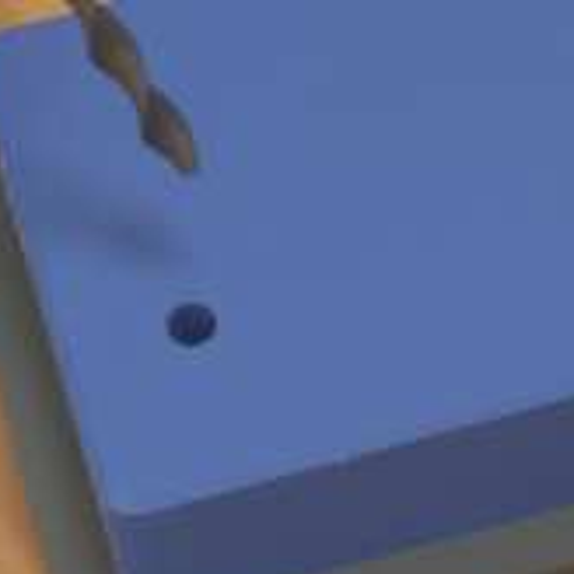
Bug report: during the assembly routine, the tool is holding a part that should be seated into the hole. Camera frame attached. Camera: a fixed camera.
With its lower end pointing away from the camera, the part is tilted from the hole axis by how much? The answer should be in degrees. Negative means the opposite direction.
-10
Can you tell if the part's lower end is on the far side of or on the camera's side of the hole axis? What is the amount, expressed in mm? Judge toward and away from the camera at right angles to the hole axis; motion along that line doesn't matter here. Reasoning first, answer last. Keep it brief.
Lower end at (185, 163), hole at (191, 324)
Gap along the axis ≈ 14.3 mm
Pushed straight in, it lands at (204, 275)
Its miss has a component of 45.8 px away from the camera
Scale that way ≈ 11.11 px/mm
Offset = 45.8 / 11.11 = 4.1 mm
Answer: far side, 4.1 mm
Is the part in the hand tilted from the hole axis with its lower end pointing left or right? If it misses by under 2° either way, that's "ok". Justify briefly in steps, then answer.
Lower end at (185, 163)
10 mm back along its center line: (126, 72)
If it were straight, that would be at (171, 78)
The difference has a component of 43.9 px left
At about 14.34 px/mm, that's 43.9 / 14.34 = 3.1 mm
Its top leans asin(3.1 / 10) = 18° that way, so its lower end points right
Answer: right
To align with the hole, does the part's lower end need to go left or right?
left
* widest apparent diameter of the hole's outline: 52 px
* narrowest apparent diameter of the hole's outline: 43 px
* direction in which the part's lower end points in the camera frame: [0.38, 0.49, 0.79]
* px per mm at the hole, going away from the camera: 11.2
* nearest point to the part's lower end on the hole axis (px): (172, 214)
